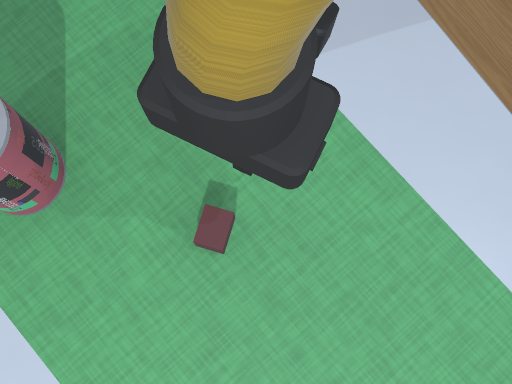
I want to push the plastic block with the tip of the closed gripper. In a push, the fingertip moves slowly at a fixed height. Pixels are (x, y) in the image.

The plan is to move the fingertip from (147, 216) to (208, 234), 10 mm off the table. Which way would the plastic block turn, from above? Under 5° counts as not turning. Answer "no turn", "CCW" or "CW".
CCW
